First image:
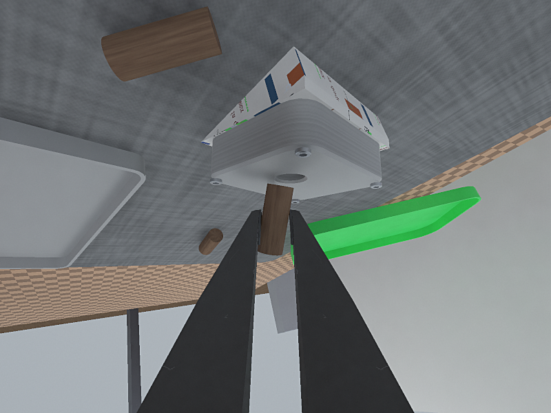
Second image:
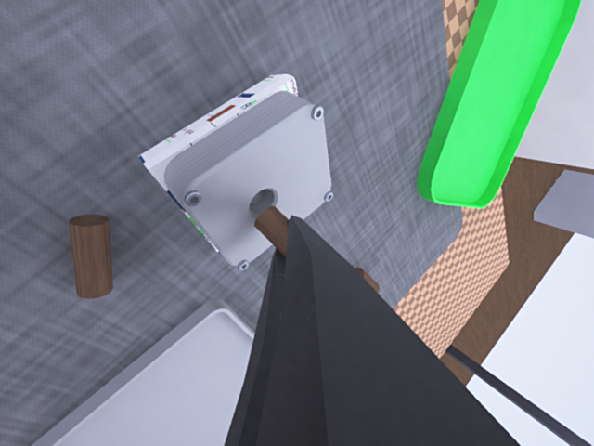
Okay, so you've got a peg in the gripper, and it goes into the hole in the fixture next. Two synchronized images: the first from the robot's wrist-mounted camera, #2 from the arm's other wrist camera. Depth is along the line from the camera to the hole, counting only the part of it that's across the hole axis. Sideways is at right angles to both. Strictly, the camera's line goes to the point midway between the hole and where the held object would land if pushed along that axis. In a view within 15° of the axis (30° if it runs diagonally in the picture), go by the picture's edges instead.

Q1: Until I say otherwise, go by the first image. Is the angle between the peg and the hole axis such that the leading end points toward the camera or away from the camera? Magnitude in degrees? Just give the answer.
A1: 14° toward
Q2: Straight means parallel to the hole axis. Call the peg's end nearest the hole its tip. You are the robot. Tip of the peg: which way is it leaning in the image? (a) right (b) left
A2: a
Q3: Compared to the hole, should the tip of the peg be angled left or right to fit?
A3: Left.
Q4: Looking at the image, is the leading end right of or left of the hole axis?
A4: left
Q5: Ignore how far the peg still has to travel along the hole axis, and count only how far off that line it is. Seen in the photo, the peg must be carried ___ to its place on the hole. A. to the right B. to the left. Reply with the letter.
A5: A
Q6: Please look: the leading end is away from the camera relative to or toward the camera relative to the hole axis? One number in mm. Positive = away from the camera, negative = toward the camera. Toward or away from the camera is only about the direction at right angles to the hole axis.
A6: 0.2
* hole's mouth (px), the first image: [290, 178]
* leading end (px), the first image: [280, 185]
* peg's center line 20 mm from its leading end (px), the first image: [274, 221]
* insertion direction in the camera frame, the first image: [0.00, -0.98, 0.20]
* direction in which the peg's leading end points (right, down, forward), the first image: [0.17, -0.98, -0.05]
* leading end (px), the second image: [264, 216]
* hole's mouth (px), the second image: [263, 203]
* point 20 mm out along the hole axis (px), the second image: [287, 225]
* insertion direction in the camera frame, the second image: [-0.63, -0.56, 0.53]
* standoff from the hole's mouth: 3.8 mm
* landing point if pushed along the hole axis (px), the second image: [260, 212]
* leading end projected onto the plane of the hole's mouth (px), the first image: [280, 179]
